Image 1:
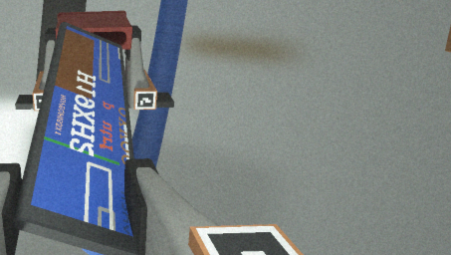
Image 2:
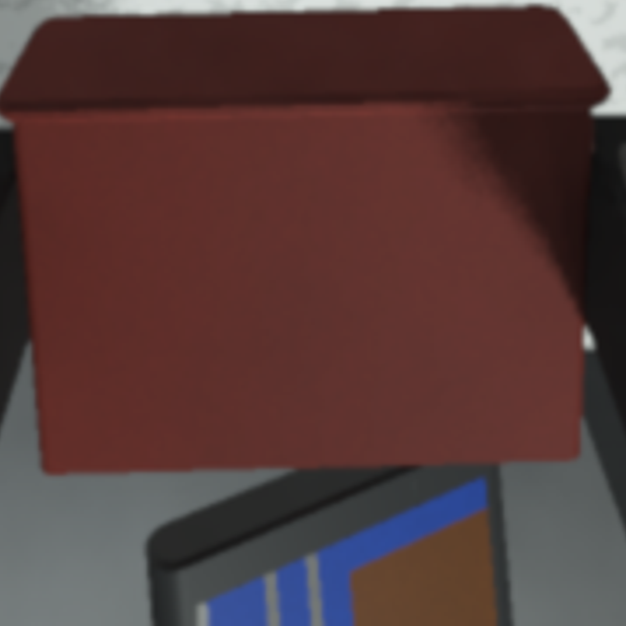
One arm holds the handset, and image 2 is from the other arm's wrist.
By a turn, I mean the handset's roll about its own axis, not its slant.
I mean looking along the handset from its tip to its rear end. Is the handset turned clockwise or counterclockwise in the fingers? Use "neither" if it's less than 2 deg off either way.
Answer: counterclockwise

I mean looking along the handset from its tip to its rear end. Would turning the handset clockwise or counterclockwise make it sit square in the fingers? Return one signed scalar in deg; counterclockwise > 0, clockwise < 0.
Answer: -25

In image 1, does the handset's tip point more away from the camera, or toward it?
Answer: away

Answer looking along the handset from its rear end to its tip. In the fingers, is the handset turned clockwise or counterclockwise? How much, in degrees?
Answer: clockwise, 25 deg

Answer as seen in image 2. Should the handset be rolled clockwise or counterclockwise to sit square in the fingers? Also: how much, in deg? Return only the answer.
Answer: clockwise, 25 deg
